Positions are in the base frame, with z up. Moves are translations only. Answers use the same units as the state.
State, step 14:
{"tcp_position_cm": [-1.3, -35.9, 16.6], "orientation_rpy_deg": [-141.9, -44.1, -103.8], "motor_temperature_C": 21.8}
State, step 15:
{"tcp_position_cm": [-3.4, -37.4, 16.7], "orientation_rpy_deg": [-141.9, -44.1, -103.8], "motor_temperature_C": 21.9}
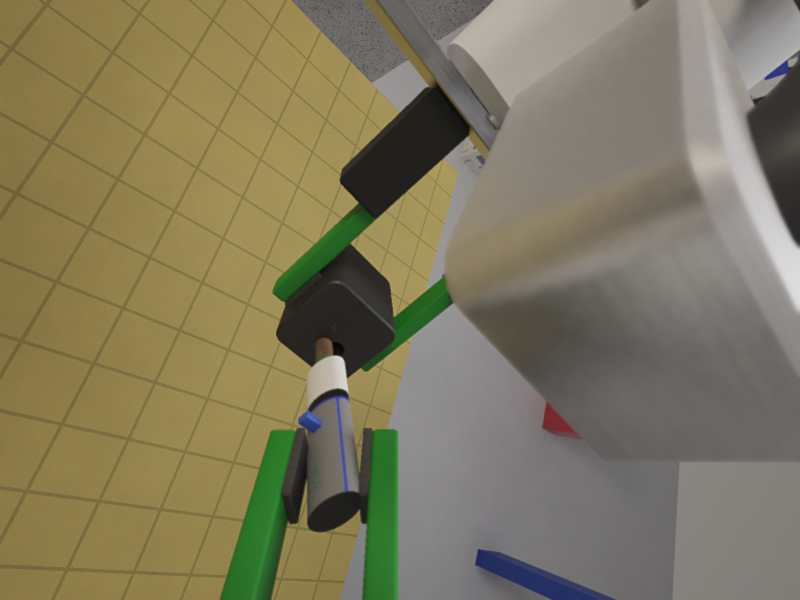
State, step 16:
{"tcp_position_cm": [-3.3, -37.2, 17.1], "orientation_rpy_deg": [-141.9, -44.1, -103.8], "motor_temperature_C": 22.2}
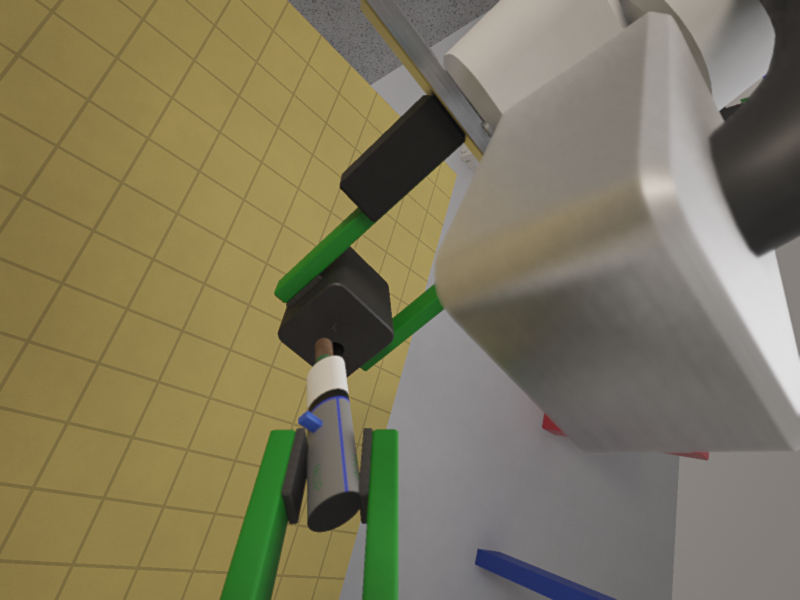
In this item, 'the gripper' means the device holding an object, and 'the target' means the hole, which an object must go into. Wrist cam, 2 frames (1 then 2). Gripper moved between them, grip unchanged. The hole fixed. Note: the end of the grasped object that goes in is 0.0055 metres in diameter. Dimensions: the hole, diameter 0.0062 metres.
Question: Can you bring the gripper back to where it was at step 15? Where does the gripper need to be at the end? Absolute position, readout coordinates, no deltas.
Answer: [-3.4, -37.4, 16.7]
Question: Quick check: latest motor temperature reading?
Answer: 22.2 C
